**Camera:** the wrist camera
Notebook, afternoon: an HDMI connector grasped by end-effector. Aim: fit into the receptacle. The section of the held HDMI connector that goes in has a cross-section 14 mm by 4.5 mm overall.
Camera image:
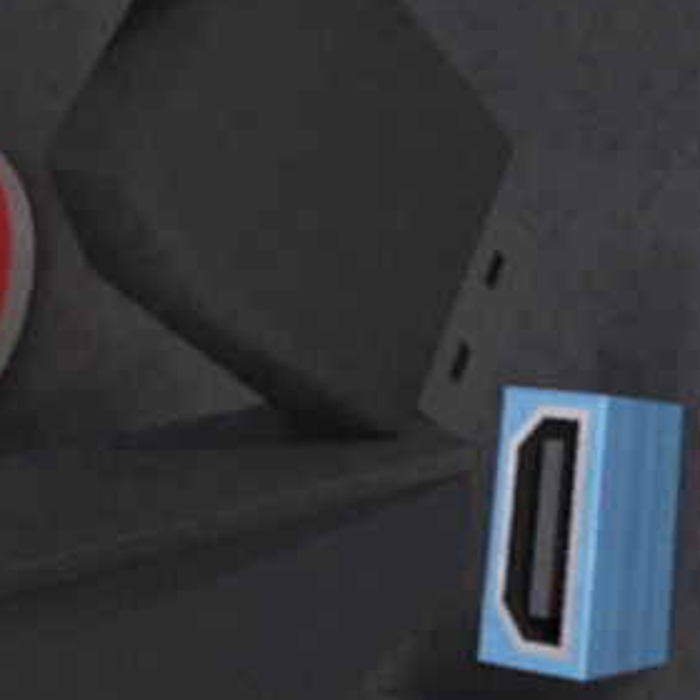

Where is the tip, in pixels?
(478, 340)
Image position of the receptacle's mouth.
(540, 526)
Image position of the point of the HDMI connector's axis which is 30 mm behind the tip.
(214, 85)
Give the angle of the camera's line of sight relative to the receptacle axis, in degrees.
30°
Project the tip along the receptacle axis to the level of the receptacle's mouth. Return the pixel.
(554, 353)
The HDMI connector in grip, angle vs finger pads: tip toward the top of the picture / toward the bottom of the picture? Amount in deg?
down, 38°
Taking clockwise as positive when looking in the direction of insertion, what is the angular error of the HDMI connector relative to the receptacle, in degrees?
4°
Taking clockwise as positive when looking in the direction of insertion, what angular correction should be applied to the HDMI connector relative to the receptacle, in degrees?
-4°
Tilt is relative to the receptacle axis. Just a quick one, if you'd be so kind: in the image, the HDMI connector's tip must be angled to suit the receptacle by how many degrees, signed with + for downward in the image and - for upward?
-20°
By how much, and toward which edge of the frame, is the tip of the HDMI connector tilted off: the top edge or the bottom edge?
20° toward the bottom edge
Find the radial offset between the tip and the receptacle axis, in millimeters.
11 mm
